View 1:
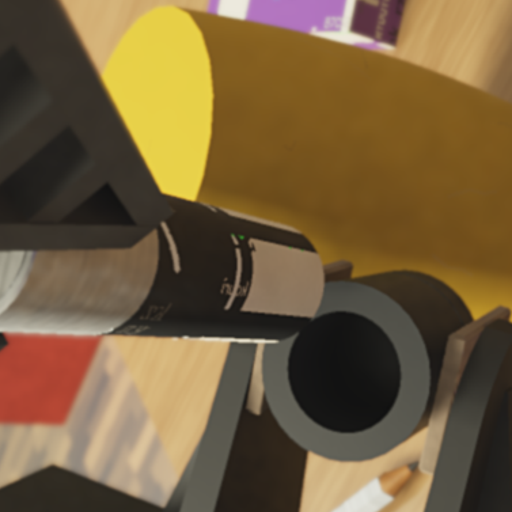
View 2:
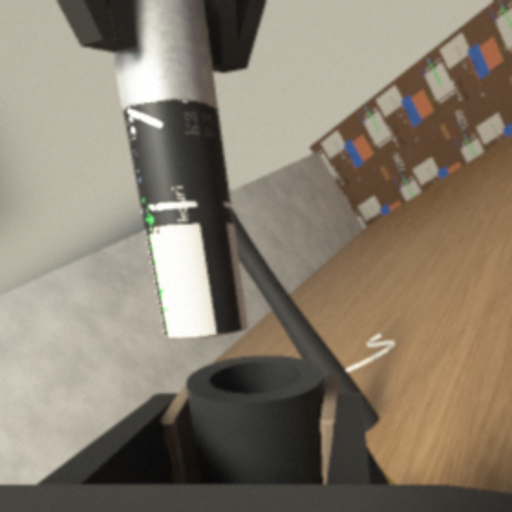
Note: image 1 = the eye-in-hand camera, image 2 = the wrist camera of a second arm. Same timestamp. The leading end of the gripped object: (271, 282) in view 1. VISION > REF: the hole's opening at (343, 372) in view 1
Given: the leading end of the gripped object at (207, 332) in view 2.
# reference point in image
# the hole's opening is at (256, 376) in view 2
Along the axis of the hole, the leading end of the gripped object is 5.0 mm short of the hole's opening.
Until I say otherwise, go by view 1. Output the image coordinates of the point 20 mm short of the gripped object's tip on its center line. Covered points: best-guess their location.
(179, 268)
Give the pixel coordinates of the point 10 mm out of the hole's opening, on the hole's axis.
(309, 385)
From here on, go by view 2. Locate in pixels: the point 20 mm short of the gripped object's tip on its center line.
(187, 210)
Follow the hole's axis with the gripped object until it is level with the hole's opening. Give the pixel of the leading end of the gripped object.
(210, 359)
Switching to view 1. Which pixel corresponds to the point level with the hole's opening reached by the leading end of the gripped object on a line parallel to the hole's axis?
(289, 280)
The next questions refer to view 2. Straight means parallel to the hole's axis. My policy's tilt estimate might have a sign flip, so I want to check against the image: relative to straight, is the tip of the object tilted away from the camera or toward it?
The tip is tilted toward the camera.
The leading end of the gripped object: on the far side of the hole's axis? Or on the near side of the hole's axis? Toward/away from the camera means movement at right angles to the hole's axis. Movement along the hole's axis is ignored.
Far side
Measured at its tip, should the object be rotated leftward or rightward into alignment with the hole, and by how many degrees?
Leftward, 2°
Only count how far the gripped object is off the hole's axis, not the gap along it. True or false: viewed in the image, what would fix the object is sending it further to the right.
True
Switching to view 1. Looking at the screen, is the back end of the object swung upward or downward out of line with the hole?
upward
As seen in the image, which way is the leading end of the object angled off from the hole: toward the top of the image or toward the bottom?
bottom
